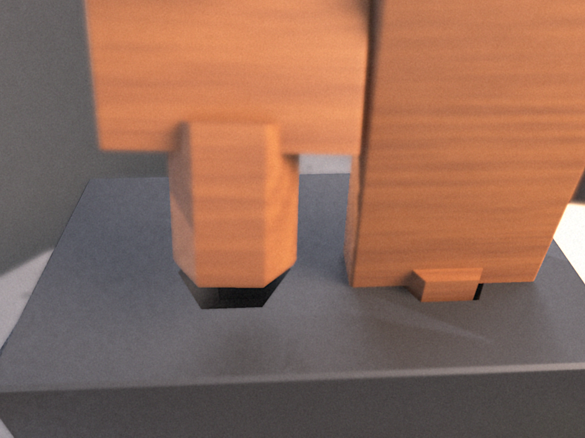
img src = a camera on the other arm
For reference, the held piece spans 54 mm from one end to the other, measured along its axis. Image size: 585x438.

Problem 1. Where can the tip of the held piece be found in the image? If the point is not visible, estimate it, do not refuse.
(235, 264)
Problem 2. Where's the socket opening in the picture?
(234, 270)
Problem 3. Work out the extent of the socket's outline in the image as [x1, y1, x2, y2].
[180, 237, 287, 309]
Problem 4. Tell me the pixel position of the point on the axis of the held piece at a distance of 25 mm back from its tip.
(232, 31)
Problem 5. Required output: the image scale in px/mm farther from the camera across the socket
5.1
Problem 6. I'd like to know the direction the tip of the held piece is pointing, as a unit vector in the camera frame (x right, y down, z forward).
[-0.03, 0.95, 0.31]
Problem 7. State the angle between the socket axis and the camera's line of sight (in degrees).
45 degrees
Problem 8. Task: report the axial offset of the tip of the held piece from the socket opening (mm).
9.2 mm
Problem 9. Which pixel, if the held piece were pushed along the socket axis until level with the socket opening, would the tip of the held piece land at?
(240, 316)
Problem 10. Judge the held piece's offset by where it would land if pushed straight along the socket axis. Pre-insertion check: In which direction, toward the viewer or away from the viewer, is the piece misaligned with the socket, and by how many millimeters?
Toward the viewer, 8.2 mm
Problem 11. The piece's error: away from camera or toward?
Toward the camera.
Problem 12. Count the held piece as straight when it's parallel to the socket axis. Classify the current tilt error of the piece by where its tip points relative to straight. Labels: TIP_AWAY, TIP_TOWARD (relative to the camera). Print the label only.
TIP_TOWARD
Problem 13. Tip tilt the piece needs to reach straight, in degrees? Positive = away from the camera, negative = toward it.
+20°
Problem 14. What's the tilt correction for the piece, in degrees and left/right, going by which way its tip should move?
5° right
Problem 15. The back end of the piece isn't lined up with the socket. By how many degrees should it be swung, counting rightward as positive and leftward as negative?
-5°
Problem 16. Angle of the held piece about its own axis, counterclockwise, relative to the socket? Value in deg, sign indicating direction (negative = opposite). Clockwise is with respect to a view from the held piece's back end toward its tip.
-1
